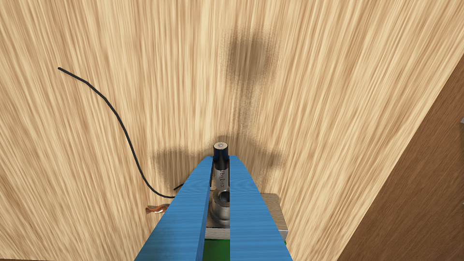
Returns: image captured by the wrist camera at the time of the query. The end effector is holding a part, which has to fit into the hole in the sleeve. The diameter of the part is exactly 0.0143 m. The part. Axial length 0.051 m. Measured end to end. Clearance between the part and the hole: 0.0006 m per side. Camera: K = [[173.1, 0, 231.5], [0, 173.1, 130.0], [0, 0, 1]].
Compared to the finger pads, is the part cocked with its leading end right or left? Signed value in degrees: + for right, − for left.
0
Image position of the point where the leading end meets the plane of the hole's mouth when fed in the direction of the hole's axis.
(222, 191)
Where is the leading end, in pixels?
(222, 185)
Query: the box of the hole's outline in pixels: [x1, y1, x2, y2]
[219, 190, 233, 201]
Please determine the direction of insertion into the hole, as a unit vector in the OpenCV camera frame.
[-0.08, 0.90, 0.42]
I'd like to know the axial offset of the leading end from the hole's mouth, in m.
0.0074
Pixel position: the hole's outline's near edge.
(225, 201)
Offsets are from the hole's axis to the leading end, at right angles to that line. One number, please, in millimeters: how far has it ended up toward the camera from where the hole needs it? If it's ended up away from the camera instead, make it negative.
-5.9 mm
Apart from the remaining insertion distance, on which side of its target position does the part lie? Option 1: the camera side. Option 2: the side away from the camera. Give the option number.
2
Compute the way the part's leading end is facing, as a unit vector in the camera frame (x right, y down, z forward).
[0.01, 0.90, 0.43]
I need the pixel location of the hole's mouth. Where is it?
(226, 195)
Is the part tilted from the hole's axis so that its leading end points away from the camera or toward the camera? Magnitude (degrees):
0°
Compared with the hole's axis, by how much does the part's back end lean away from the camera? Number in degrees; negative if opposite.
0
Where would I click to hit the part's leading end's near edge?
(221, 190)
